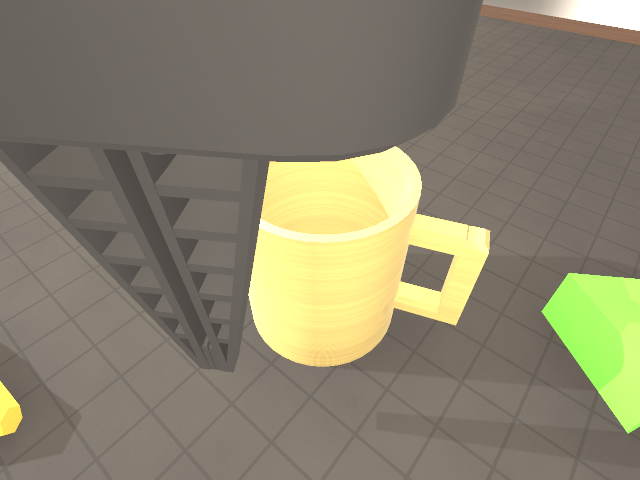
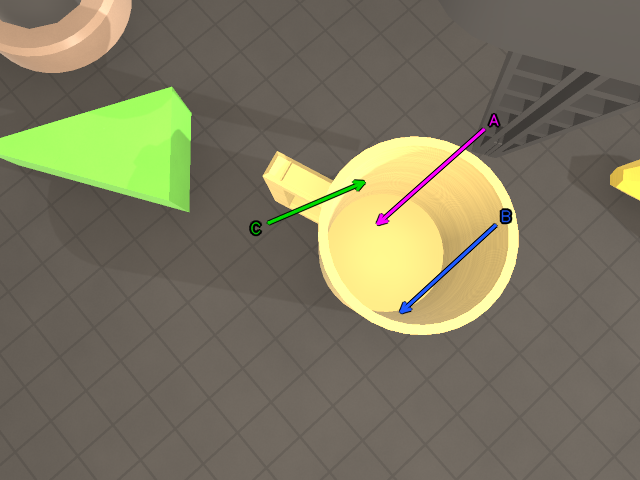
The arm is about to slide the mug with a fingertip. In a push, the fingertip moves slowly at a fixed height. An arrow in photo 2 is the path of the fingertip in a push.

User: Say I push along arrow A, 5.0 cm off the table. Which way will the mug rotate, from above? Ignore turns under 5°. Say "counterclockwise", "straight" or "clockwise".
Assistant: counterclockwise
